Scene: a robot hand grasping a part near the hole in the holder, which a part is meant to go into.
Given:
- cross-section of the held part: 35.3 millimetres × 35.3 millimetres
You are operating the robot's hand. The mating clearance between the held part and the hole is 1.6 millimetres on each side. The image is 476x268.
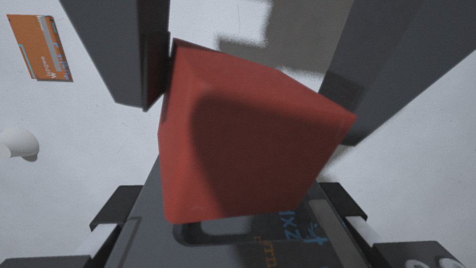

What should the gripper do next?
Tilt the part's rear end 16.4° left, pivoting on its leading end. Twist it 16.9° clockwise, as seen from its rear end. Move the part 7.3 mm right and 4.5 mm away from the camera. Then push it straight in.
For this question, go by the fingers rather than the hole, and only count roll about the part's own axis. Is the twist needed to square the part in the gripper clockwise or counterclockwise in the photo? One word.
clockwise
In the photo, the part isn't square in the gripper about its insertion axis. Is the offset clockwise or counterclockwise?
Counterclockwise
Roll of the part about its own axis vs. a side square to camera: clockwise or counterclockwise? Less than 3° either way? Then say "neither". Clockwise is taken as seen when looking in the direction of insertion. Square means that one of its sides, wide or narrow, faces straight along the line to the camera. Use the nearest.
counterclockwise
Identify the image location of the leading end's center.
[222, 166]
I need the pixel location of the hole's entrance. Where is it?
[244, 186]
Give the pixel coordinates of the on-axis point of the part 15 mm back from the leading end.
[238, 123]
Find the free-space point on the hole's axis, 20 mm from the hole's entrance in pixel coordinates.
[247, 135]
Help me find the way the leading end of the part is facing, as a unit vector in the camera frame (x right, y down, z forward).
[-0.32, 0.83, 0.46]
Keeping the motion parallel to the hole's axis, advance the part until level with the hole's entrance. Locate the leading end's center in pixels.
[222, 195]
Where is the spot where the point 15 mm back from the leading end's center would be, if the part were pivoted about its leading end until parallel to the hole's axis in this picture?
[222, 120]
